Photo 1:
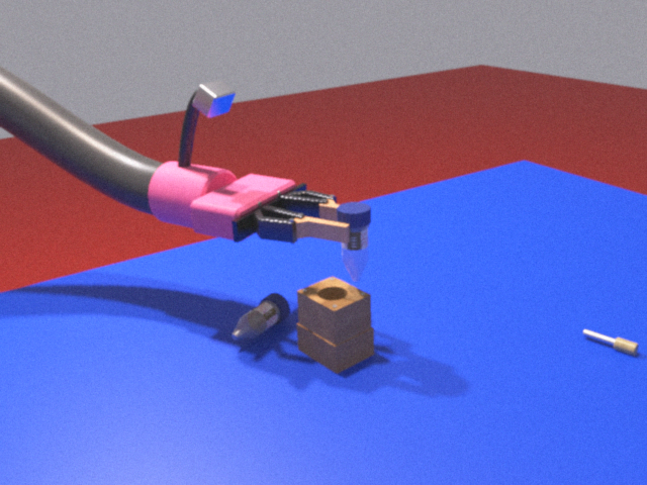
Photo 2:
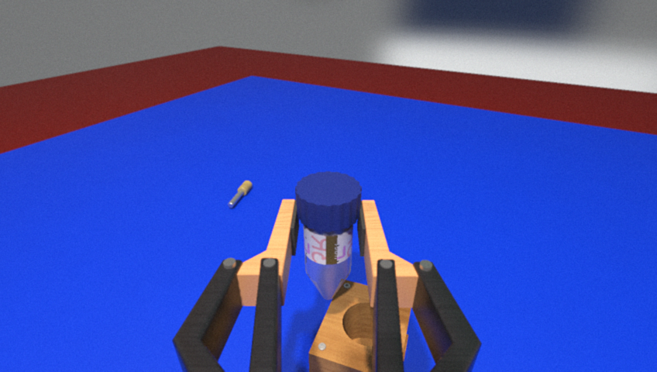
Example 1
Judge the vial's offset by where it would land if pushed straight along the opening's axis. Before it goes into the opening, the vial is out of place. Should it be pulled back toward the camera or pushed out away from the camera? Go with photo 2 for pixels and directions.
Pulled back
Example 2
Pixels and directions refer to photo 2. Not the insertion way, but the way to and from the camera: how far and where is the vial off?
11.4 mm too far from the camera
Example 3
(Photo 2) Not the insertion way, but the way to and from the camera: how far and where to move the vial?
11.4 mm closer to the camera
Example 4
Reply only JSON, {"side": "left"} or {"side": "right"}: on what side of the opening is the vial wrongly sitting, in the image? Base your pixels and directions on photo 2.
{"side": "left"}
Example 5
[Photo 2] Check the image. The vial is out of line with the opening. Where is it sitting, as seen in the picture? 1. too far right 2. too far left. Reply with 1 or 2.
2
